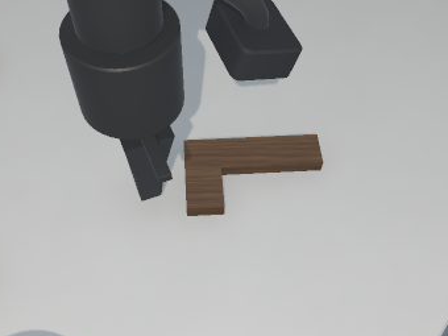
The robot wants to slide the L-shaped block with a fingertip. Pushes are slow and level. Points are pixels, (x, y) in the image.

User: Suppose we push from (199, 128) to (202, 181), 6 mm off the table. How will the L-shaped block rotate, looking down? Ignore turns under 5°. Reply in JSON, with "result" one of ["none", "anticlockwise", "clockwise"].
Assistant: {"result": "anticlockwise"}
